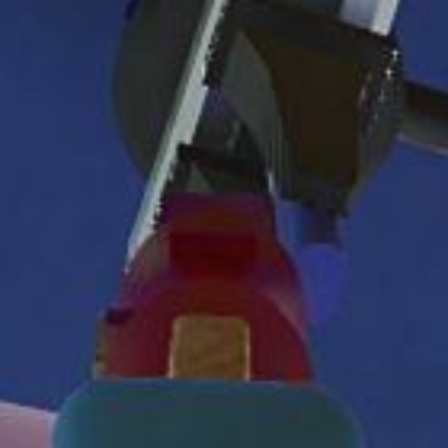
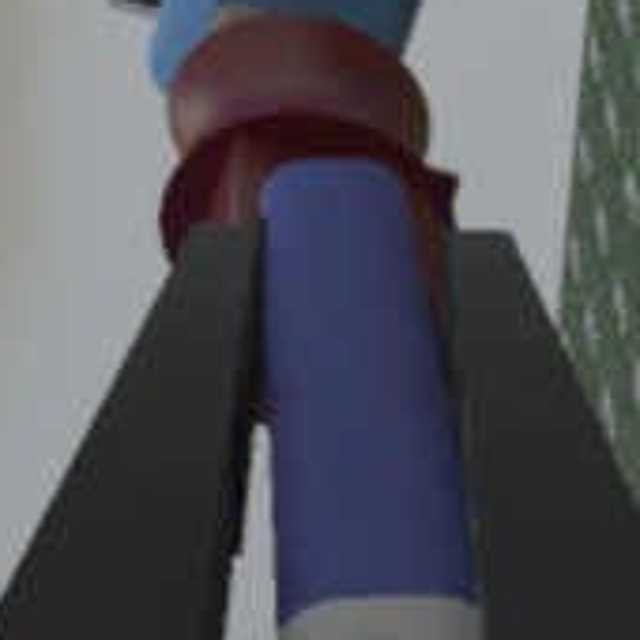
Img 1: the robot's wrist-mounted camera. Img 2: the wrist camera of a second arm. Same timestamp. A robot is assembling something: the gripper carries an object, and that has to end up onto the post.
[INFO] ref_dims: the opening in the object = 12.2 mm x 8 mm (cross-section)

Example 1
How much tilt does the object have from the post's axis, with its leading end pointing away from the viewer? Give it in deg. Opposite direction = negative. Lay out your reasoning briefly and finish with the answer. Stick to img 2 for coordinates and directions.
Leading end at (321, 358)
50 mm back along its center line: (298, 112)
If it were straight, that would be at (298, 112)
The difference has a component of 0.0 px toward the viewer
At about 9.31 px/mm, that's 0.0 / 9.31 = 0.0 mm
Its rear end leans asin(0.0 / 50) = 0° that way
Final answer: 0

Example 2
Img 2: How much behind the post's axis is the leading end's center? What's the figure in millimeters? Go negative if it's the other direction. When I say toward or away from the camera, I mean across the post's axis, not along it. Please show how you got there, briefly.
Img 2: leading end at (321, 358), post at (333, 203)
Img 1: leading end at (213, 261), post at (315, 284)
Let g be the gap along the axis, d the offset away from img 2's camera, and s the offset to the right in img 2
s ≈ -2.2 mm
In img 2 it looks -11.5 mm out along the axis: 0.42 g - 0.91 d - 0.01 s = -11.5
In img 1 it looks -12.5 mm across the axis (right is positive): -0.84 d + 0.54 s = -12.5
Solving: g = 1.7 mm, d = 13.5 mm
Final answer: 13.5

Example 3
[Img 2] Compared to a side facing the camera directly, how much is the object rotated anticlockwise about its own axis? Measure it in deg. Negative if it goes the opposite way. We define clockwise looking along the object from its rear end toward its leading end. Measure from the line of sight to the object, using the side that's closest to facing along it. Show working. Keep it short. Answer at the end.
Across its leading end, its midline runs from (209, 329) to (431, 386)
Square to the camera, that would run from (205, 370) to (436, 346)
So it's rolled about 22° anticlockwise
Final answer: 22

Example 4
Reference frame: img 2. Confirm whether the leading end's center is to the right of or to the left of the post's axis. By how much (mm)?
2.2 mm left

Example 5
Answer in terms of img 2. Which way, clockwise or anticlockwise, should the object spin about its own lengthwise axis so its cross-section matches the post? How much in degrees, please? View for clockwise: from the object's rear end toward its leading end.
16° clockwise
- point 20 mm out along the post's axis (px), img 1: (322, 338)
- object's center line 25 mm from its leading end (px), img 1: (210, 328)
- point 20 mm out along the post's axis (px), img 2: (321, 104)
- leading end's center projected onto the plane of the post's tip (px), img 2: (322, 369)
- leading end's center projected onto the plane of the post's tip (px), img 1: (213, 257)

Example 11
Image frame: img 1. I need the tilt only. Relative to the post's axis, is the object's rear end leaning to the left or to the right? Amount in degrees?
0°
